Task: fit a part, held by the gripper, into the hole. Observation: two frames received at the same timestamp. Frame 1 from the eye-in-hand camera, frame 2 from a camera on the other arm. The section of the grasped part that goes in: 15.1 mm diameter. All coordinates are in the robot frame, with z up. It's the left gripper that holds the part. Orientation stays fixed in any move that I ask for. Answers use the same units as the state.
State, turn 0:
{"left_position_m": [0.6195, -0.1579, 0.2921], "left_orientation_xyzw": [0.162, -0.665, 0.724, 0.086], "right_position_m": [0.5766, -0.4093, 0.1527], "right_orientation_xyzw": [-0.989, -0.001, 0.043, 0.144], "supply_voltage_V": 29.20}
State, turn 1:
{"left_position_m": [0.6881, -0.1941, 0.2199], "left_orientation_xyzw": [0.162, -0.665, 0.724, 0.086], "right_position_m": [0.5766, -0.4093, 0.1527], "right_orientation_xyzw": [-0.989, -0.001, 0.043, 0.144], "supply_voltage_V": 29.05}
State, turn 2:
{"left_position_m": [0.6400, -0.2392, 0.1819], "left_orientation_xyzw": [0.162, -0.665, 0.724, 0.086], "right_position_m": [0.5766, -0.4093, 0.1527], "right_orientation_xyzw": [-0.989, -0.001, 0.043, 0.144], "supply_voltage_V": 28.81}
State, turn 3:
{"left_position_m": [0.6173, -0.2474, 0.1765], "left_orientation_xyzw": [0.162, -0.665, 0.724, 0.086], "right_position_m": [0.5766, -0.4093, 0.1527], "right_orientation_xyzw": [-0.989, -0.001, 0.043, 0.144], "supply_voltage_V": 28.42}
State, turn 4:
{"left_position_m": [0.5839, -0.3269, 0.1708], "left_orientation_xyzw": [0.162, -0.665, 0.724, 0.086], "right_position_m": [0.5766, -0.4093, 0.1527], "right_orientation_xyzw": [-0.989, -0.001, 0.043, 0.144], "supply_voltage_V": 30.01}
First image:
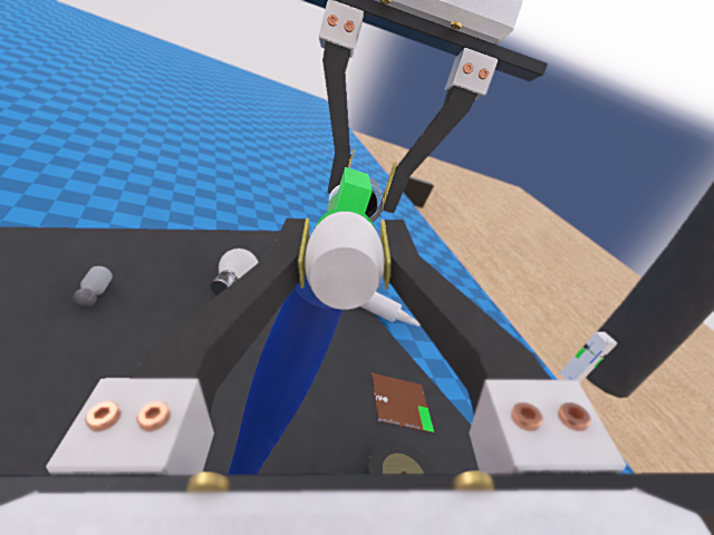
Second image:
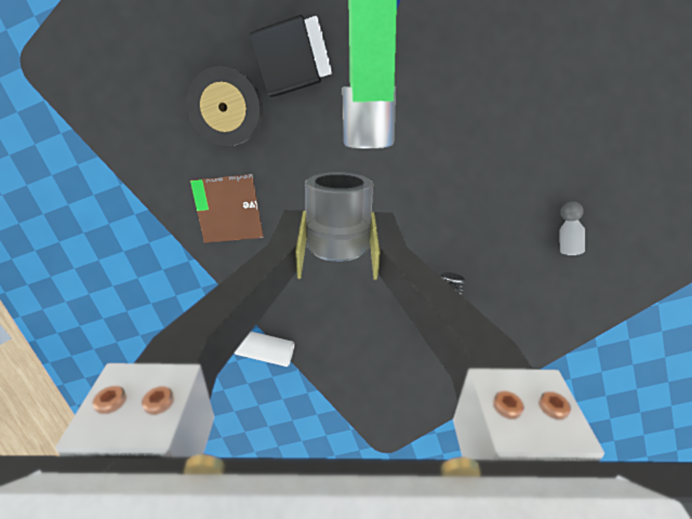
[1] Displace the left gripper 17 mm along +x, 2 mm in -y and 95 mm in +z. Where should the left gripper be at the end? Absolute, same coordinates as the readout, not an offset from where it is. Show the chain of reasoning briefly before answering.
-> Now at [0.5839, -0.3269, 0.1708]
Move by [0.0170, -0.0020, 0.0950]
x: 0.5839 + 0.0170 = 0.6009
y: -0.3269 - 0.0020 = -0.3289
z: 0.1708 + 0.0950 = 0.2658
Answer: [0.6009, -0.3289, 0.2658]

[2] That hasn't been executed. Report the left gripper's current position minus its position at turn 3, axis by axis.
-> [-0.0334, -0.0795, -0.0057]

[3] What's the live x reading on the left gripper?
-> 0.5839 m
